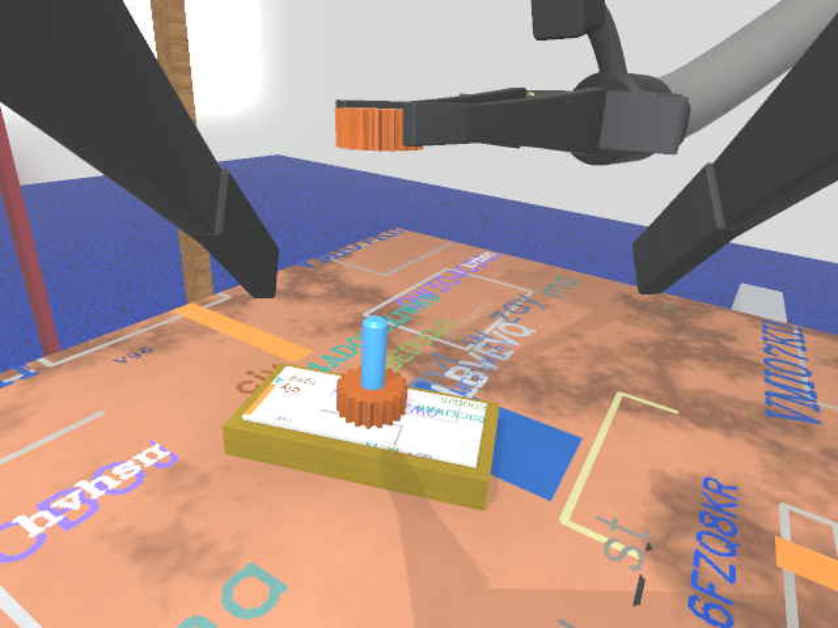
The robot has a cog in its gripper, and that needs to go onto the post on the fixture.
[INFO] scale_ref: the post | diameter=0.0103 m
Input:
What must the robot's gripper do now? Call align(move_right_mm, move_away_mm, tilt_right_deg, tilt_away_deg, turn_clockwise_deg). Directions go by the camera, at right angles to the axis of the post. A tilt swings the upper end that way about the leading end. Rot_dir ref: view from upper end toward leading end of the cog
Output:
align(1.2, 0.3, 3, -3, 0)
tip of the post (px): (375, 319)
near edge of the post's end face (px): (375, 322)
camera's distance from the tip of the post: 21.6 cm
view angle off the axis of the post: 64°
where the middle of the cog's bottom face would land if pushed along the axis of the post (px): (372, 319)
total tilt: 4°
